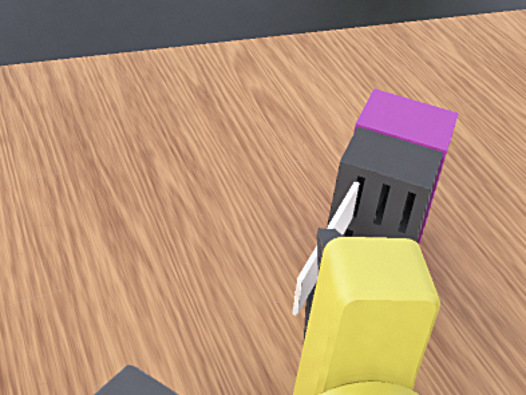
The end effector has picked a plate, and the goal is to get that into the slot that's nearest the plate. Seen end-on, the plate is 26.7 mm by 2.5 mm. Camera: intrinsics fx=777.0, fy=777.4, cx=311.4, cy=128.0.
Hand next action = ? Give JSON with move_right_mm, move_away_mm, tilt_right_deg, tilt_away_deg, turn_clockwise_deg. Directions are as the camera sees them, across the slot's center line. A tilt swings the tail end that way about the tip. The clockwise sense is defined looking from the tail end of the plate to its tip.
{"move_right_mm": 1.0, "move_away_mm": -0.8, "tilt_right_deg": 4, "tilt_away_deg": -6, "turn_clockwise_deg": 0}
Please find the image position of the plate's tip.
[353, 200]
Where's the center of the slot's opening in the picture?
[357, 197]
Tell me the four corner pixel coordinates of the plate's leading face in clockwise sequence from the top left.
[354, 181], [359, 183], [352, 218], [348, 216]
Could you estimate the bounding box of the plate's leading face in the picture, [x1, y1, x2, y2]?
[348, 181, 359, 218]
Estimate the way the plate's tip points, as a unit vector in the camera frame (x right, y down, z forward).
[0.40, -0.55, 0.73]
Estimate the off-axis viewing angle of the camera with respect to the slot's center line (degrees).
40°
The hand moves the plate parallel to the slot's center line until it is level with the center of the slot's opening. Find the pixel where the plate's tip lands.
[354, 197]
